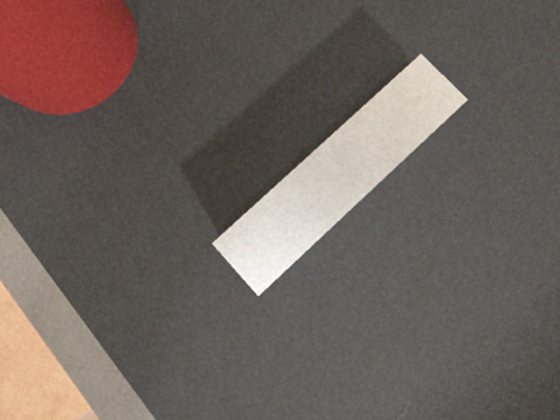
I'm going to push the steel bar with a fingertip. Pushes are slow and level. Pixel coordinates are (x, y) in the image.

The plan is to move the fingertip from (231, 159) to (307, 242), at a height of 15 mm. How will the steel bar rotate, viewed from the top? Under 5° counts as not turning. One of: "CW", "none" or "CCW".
CCW
